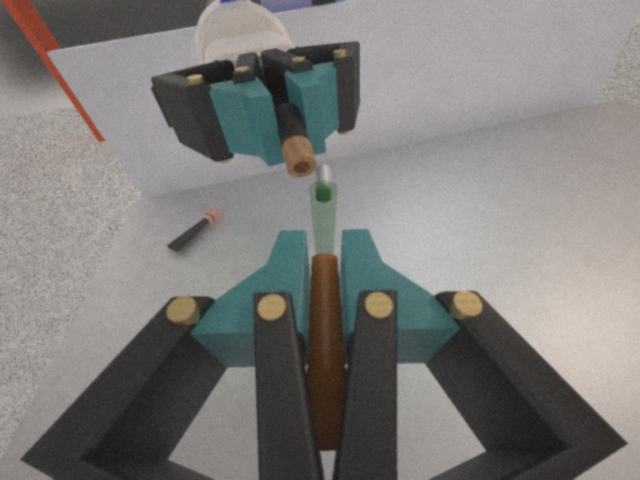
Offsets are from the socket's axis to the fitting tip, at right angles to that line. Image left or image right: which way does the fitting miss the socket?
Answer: Image right
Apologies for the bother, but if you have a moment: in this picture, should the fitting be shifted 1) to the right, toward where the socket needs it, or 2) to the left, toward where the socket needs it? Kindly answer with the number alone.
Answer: 2
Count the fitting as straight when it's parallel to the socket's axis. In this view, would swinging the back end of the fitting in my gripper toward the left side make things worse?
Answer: Yes
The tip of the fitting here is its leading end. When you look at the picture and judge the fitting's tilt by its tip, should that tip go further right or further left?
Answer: The tip should go further left.
